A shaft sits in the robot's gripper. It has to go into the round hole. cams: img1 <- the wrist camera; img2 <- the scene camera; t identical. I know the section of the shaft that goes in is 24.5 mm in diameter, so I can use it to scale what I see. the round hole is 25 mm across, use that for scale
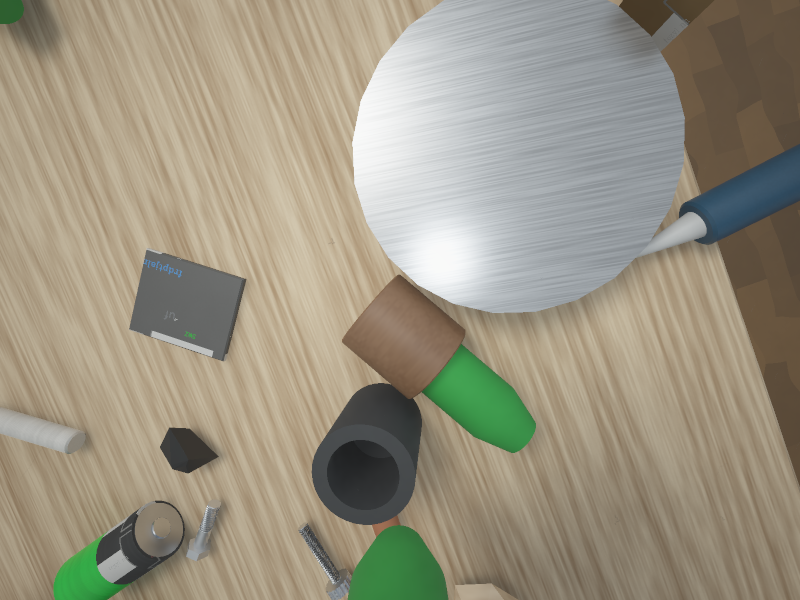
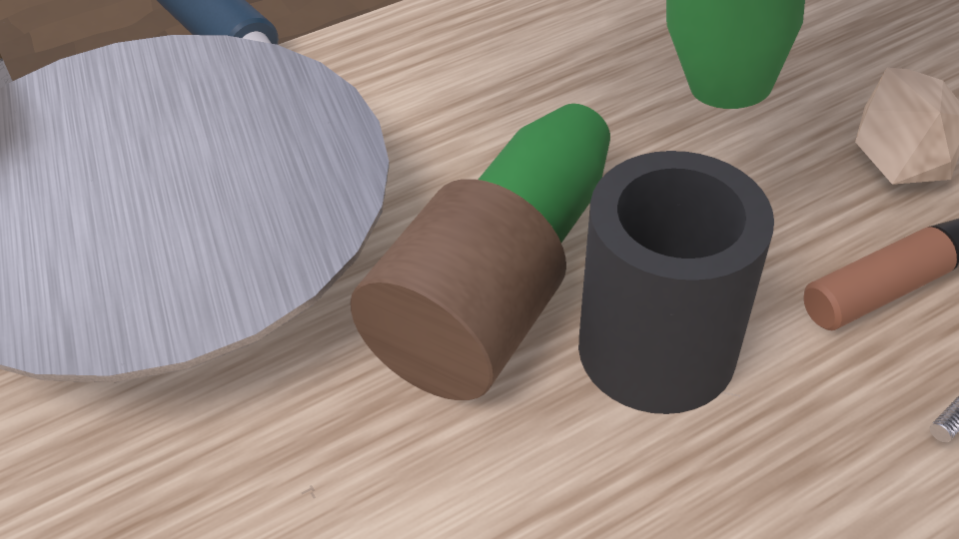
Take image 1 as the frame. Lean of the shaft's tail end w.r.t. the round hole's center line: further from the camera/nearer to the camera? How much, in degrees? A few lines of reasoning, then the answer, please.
If it were straight, the shaft would be seen about 39° from end-on
It's seen about 33° from end-on
Its tail end leans 39 - 33 = 6° nearer to the camera, so its leading end points further from the camera
Final answer: 6° nearer

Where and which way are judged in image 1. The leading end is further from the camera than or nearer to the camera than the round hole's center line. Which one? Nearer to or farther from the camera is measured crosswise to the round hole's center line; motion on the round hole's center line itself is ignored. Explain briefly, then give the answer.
Image 1: leading end at [398, 551], round hole at [362, 475]
Image 2: leading end at [731, 85], round hole at [681, 211]
Let g be the gap along the axis, d the offset away from image 1's camera, and s the offset to the right in image 1
s ≈ 16.7 mm
In image 1 it looks 15.2 mm out along the axis: 0.53 g + 0.84 d - 0.09 s = 15.2
In image 2 it looks 25.6 mm out along the axis: 0.72 g + 0.13 d + 0.69 s = 25.6
Solving: g = 18.0 mm, d = 8.5 mm
Final answer: Further

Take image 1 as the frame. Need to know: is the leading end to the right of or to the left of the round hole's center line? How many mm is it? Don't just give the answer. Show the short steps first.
Leading end at [398, 551], round hole at [362, 475]
Gap along the axis ≈ 18.1 mm
Pushed straight in, it lands at [404, 511]
Its miss has a component of 49.5 px to the right
Scale that way ≈ 2.97 px/mm
Offset = 49.5 / 2.97 = 16.7 mm
Final answer: 16.7 mm right

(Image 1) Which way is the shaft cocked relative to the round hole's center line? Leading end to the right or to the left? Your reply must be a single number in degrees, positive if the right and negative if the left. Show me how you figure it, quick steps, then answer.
Leading end at [398, 551]
10 mm back along its center line: [398, 576]
If it were straight, that would be at [394, 579]
The difference has a component of 2.9 px to the right
At about 3.8 px/mm, that's 2.9 / 3.8 = 0.8 mm
Its tail end leans asin(0.8 / 10) = 5° that way, so its leading end points to the left
Final answer: -5

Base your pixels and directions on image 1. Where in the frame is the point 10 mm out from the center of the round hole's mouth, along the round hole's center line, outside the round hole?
[356, 492]

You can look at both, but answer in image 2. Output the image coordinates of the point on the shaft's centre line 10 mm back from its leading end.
[733, 40]

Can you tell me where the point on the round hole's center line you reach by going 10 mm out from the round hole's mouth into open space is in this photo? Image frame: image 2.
[687, 174]

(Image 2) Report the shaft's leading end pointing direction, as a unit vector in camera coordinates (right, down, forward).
[0.13, 0.72, 0.68]

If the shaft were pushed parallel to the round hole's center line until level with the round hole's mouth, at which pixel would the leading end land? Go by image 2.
[716, 155]

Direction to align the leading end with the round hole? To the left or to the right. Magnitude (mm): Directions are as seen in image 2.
4.8 mm left

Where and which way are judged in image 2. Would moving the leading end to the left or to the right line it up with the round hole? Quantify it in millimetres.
4.8 mm left
